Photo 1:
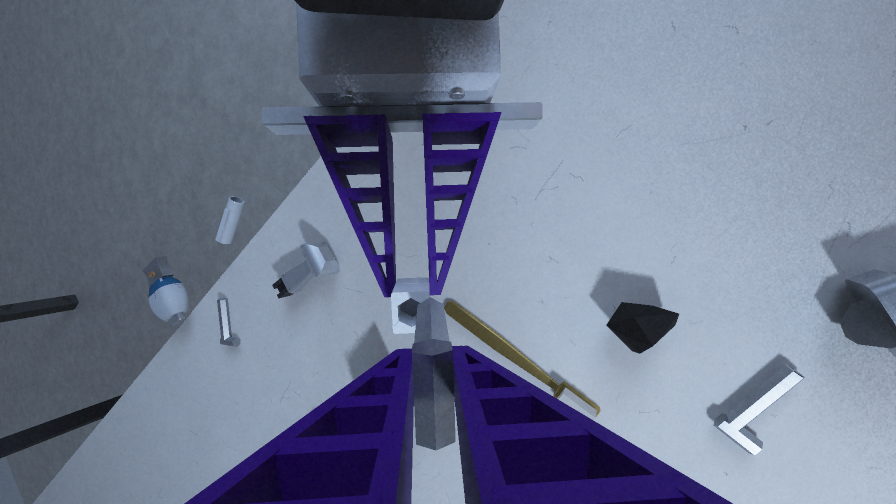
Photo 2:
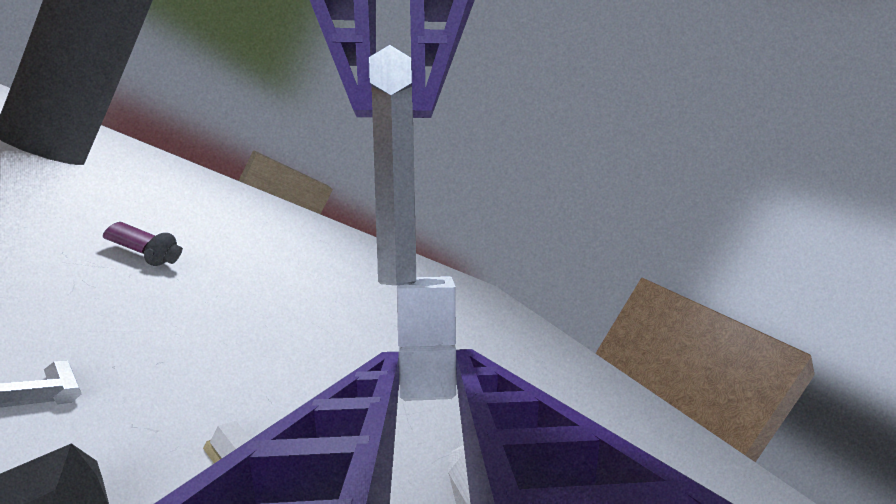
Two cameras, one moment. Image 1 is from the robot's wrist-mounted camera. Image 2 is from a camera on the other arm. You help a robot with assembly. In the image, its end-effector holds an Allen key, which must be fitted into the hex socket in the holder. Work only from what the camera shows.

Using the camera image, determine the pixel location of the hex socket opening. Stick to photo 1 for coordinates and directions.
[411, 312]

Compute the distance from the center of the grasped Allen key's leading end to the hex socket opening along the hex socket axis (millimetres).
0

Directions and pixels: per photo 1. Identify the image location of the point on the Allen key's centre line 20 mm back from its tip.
[431, 332]

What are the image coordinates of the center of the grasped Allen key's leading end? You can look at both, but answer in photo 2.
[397, 282]

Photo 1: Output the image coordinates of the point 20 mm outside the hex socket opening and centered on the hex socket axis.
[408, 334]

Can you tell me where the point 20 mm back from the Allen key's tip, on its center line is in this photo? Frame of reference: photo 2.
[395, 187]

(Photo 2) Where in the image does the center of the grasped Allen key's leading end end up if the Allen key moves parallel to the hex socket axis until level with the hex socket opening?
[397, 282]

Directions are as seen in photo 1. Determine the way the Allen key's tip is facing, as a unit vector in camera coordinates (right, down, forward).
[-0.06, -0.13, 0.99]

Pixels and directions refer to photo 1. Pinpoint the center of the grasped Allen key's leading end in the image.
[430, 311]

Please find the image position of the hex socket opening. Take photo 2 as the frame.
[426, 282]

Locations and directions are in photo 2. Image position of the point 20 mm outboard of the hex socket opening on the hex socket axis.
[424, 188]

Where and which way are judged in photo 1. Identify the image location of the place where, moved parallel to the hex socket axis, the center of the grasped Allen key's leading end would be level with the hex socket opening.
[430, 310]
